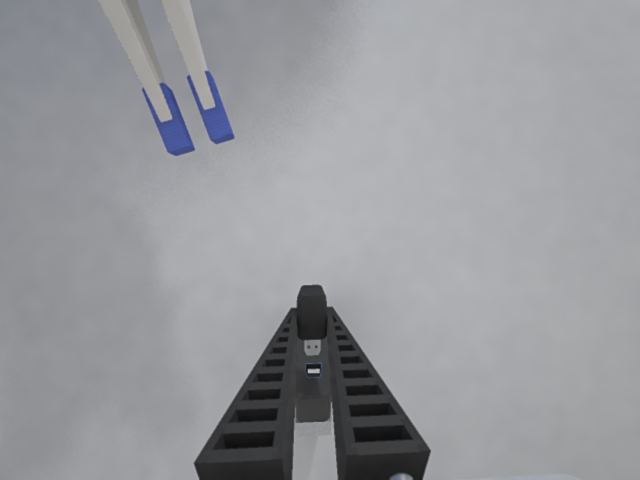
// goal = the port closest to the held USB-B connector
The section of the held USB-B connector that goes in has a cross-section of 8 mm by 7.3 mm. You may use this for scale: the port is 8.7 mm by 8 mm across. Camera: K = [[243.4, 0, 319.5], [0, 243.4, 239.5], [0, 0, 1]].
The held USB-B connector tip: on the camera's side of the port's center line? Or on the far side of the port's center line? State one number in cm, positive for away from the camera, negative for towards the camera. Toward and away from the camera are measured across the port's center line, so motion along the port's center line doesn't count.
-0.43

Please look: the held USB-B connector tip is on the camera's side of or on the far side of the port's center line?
Camera's side

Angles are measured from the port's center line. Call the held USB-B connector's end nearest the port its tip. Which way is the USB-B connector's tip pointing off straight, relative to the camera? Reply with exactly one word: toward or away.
toward

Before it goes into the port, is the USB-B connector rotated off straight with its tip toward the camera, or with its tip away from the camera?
It's rotated with its tip toward the camera.

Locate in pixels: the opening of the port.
(313, 370)

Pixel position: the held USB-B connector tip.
(312, 349)

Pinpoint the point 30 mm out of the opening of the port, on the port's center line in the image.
(313, 335)

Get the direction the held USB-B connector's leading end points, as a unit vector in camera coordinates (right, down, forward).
[0.00, 0.92, 0.38]

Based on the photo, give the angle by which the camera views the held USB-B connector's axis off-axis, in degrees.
43

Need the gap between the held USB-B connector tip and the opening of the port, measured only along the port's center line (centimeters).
2.47

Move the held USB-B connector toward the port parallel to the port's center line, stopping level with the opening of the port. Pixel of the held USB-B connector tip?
(313, 377)

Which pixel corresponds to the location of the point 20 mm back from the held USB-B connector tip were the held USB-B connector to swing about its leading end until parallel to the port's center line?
(312, 322)
